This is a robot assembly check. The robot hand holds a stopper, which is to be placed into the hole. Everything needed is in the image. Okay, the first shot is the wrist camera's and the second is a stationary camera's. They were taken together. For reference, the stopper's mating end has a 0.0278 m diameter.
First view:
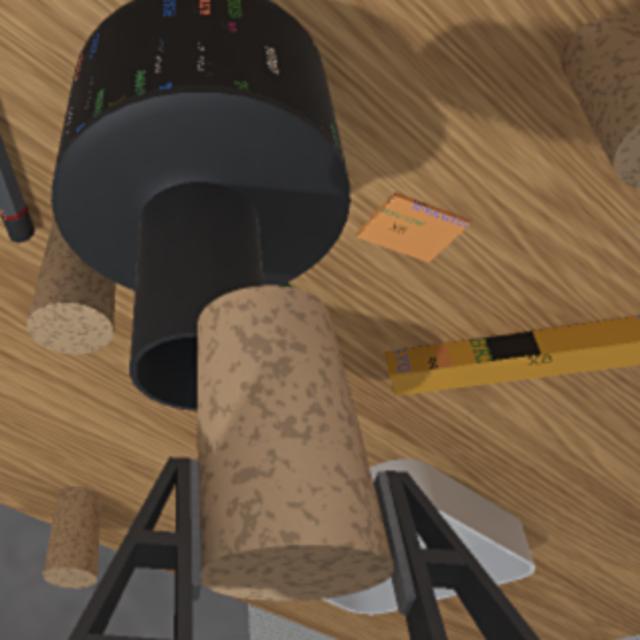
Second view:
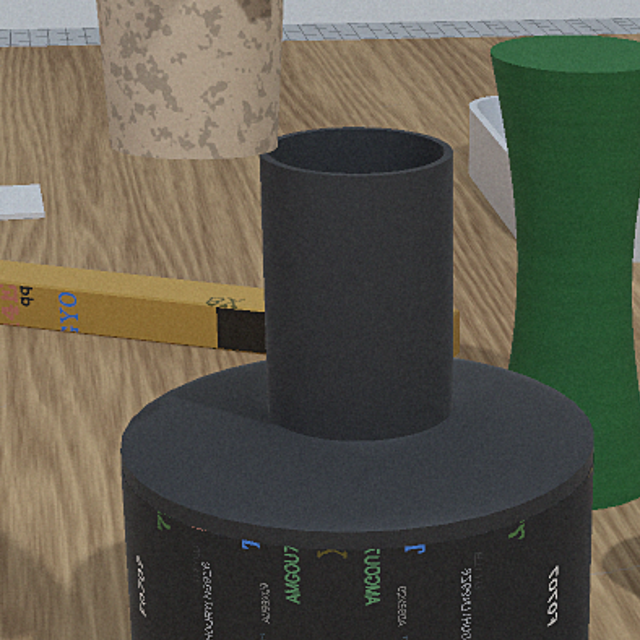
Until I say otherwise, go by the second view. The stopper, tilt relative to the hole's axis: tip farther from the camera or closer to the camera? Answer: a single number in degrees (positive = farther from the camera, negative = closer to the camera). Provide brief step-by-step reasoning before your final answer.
Tip at (194, 145)
20 mm back along its center line: (191, 15)
If it were straight, that would be at (188, 17)
The difference has a component of 2.3 px farther from the camera
At about 1.31 px/mm, that's 2.3 / 1.31 = 1.8 mm
Its back end leans asin(1.8 / 20) = 5° that way, so its tip points closer to the camera
So: -5
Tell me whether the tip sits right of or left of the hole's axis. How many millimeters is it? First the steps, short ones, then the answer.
Tip at (194, 145), hole at (356, 150)
Gap along the axis ≈ 4.1 mm
Pushed straight in, it lands at (195, 171)
Its miss has a component of 161.3 px left
Scale that way ≈ 6.38 px/mm
Offset = 161.3 / 6.38 = 25.3 mm
So: left, 25.3 mm
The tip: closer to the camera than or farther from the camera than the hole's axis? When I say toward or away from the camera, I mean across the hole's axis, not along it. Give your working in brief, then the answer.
The second view: tip at (194, 145), hole at (356, 150)
The first view: tip at (263, 322), hole at (199, 374)
Let g be the gap along the axis, d the offset away from the second view's camera, and s the offset to the right in the second view
s ≈ -25.3 mm
In the second view it looks 0.7 mm out along the axis: 0.97 g + 0.25 d + 0.01 s = 0.7
In the first view it looks 12.3 mm across the axis (right is positive): 0.63 d - 0.78 s = 12.3
Solving: g = 4.0 mm, d = -11.8 mm
So: closer
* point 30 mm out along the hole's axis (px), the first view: (200, 513)
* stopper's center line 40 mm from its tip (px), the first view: (291, 546)
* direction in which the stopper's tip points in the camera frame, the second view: [-0.04, 0.96, 0.27]
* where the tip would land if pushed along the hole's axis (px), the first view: (261, 305)
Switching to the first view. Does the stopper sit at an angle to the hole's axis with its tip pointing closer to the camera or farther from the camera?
closer
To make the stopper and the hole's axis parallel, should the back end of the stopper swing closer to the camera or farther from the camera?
closer
